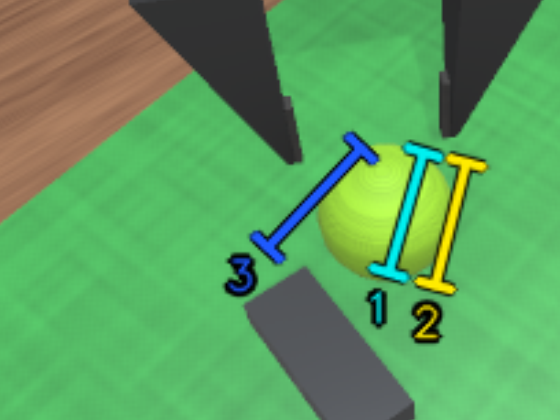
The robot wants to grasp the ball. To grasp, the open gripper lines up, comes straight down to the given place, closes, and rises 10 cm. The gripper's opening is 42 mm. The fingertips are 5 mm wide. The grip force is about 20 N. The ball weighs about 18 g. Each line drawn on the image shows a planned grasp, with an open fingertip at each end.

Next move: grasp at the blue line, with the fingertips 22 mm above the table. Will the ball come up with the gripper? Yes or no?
No
